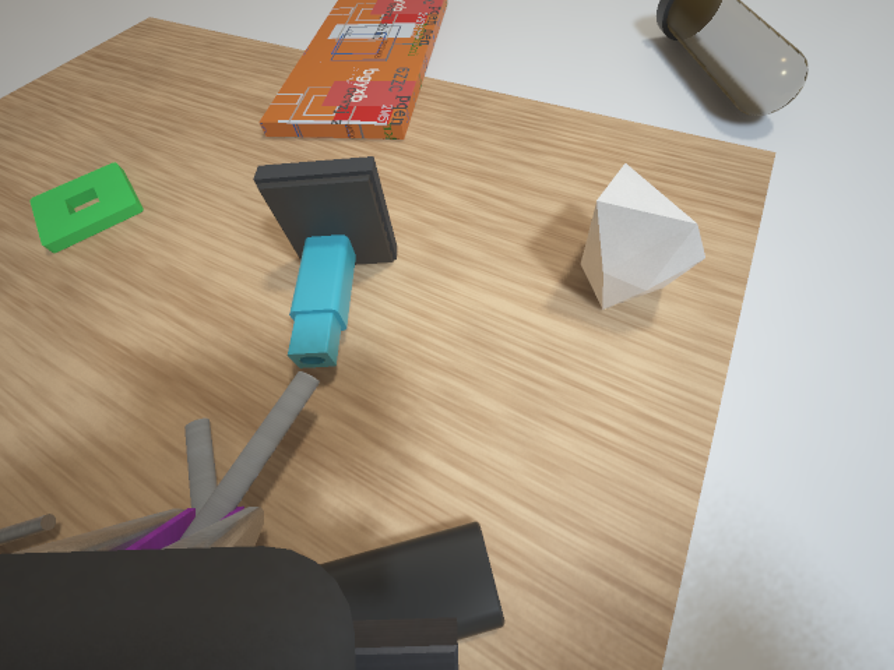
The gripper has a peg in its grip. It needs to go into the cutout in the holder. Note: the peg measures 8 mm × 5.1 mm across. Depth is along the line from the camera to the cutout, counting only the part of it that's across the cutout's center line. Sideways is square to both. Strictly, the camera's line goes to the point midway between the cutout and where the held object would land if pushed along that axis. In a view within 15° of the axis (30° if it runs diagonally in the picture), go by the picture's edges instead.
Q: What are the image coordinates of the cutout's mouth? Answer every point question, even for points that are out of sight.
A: (312, 360)

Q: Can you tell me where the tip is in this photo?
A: (309, 376)

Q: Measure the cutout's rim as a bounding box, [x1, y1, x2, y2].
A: [299, 356, 325, 364]

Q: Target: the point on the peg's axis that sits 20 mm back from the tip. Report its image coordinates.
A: (270, 434)

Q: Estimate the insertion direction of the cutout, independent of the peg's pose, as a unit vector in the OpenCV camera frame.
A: [-0.03, -0.86, 0.50]

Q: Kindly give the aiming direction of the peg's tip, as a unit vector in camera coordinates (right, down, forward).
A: [0.43, -0.80, 0.42]

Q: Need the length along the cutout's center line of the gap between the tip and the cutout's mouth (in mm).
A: 8.9 mm

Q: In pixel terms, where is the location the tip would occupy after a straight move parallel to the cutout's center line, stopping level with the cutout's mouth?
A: (313, 351)

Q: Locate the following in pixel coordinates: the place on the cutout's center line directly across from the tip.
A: (308, 384)

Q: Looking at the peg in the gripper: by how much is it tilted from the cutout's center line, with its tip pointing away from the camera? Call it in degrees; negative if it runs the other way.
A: -12.6

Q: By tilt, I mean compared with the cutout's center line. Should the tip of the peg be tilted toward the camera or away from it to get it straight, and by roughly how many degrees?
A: Away from the camera, 12.6°

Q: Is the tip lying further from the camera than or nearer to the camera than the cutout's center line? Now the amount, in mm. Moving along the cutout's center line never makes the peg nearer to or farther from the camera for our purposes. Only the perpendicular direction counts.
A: Nearer, 6.9 mm

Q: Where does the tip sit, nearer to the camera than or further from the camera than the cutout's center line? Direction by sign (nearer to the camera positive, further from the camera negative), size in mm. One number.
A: 6.9

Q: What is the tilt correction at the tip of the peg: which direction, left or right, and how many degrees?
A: Left, 24.3°

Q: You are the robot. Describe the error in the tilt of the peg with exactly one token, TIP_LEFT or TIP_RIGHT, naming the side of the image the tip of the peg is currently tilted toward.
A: TIP_RIGHT
